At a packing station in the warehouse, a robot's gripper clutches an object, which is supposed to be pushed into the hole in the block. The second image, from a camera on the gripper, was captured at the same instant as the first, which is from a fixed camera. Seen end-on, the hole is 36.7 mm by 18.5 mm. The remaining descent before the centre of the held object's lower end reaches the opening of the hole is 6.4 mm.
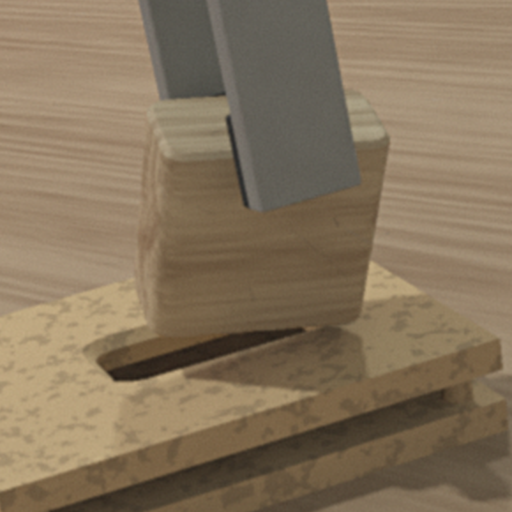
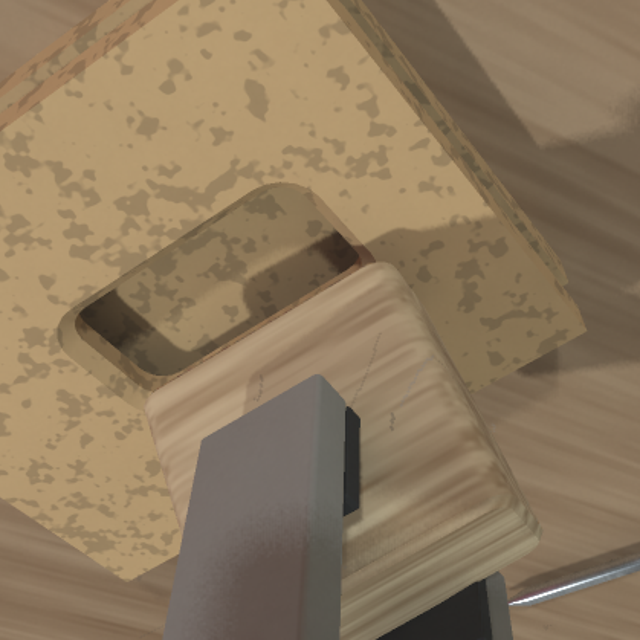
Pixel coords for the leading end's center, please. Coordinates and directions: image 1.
(246, 302)
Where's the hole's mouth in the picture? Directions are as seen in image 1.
(206, 333)
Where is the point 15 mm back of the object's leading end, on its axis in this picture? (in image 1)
(255, 226)
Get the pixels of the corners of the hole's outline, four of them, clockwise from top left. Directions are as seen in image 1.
(87, 346), (283, 288), (328, 320), (122, 381)
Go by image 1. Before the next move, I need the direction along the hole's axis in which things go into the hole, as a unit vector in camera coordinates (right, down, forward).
[0.18, 0.90, 0.40]
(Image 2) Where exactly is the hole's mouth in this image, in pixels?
(217, 306)
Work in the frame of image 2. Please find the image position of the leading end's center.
(286, 354)
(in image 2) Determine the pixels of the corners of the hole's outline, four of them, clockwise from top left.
(59, 332), (287, 185), (375, 280), (156, 411)
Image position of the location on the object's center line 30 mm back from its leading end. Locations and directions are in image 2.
(373, 564)
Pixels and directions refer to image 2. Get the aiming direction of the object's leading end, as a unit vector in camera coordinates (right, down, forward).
[-0.36, -0.71, 0.61]
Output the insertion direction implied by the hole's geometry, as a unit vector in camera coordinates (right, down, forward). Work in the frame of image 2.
[-0.09, -0.60, 0.79]
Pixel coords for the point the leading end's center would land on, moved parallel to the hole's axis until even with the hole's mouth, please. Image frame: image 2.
(285, 321)
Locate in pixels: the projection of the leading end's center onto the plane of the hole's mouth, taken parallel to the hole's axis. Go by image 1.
(251, 338)
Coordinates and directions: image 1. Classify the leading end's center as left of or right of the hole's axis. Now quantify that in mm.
right, 7 mm
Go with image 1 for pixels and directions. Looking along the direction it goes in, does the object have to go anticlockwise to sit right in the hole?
Yes
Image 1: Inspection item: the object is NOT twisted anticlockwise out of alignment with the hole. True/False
True
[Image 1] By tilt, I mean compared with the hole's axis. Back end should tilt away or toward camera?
away
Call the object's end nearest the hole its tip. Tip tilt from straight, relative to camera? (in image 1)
16° away from the camera.
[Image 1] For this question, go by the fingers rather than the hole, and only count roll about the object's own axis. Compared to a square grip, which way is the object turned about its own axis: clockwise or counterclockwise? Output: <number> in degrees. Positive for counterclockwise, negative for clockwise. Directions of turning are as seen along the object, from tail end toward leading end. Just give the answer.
-6
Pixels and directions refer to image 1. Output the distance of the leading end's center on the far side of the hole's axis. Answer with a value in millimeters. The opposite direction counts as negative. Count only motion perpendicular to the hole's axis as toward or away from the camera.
-5
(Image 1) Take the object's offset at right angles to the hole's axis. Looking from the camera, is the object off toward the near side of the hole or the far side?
Near side
